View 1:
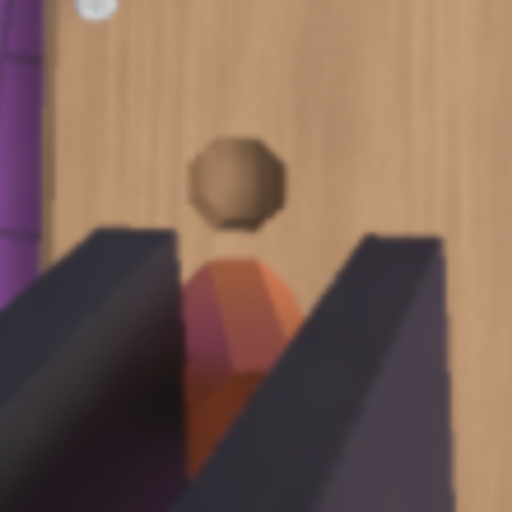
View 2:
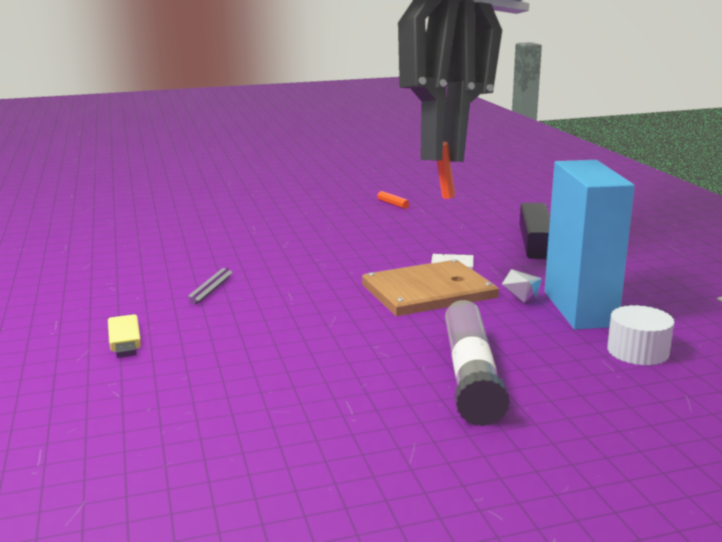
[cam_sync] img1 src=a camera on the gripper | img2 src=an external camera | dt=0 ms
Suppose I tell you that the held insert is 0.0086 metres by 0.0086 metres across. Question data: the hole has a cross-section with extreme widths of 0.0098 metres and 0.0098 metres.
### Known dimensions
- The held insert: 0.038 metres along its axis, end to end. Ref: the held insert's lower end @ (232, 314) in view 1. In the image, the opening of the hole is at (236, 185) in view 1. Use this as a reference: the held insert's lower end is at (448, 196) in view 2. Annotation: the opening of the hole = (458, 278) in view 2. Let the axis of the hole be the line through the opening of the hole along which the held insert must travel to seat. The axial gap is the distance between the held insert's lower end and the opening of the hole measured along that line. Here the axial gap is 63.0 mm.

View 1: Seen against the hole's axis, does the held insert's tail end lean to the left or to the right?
right
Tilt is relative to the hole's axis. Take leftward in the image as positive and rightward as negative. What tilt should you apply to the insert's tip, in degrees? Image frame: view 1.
-12°
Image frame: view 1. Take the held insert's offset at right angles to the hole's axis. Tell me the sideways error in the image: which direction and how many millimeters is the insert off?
Right, 9.4 mm
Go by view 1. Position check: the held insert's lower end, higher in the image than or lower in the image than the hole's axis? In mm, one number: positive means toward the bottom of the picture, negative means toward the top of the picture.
+0.6
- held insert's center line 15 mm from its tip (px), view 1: (243, 357)
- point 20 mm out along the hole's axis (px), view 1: (203, 216)
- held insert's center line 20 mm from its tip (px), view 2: (444, 169)
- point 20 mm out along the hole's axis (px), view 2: (459, 252)
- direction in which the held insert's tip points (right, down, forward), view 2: [0.19, 0.88, 0.44]
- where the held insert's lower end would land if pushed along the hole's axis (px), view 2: (446, 280)
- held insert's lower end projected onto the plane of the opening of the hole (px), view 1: (329, 188)
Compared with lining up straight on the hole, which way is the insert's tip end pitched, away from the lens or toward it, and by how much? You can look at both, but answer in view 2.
Away from the lens, 6°
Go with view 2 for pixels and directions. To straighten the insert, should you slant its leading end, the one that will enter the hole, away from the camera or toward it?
toward
